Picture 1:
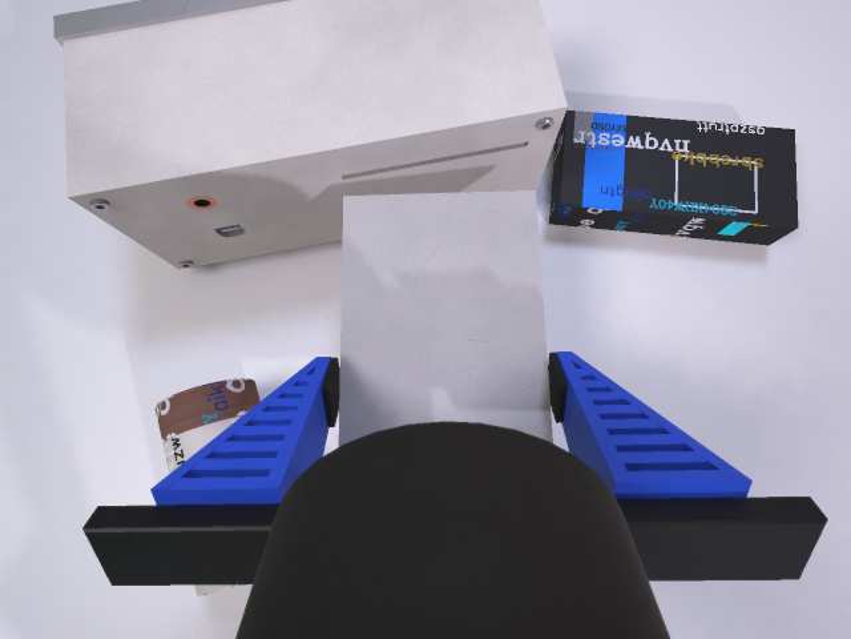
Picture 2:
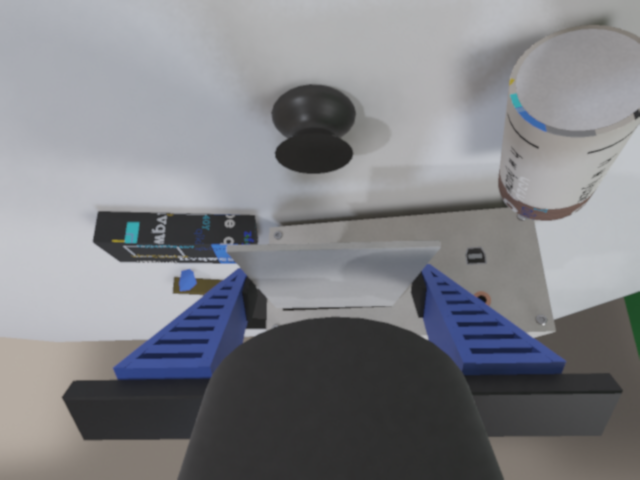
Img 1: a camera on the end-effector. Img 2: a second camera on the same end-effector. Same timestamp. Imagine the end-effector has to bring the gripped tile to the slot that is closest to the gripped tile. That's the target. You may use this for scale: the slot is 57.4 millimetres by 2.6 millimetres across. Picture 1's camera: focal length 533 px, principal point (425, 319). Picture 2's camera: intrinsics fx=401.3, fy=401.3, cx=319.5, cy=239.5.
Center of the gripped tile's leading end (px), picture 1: (439, 194)
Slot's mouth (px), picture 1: (435, 160)
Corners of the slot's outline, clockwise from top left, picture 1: (341, 175), (528, 141), (527, 146), (343, 179)
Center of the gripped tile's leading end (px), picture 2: (334, 304)
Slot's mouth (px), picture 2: (335, 306)
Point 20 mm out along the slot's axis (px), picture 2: (329, 299)
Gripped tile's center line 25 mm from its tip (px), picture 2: (333, 295)
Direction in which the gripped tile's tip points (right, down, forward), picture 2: [0.04, 0.32, 0.95]
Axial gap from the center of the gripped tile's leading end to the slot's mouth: 11.5 mm
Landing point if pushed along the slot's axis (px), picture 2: (337, 308)
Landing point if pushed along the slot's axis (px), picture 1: (432, 159)

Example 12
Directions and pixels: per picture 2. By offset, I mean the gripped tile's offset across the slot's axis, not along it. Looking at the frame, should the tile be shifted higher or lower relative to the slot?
Higher

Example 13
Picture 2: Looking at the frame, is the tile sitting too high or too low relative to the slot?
Too low

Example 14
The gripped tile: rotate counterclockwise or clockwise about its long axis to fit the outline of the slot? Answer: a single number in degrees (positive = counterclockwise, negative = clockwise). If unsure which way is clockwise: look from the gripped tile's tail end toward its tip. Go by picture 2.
0

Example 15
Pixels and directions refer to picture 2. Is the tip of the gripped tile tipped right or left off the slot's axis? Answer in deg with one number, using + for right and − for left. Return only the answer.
-9

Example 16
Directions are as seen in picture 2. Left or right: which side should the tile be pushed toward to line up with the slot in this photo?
left
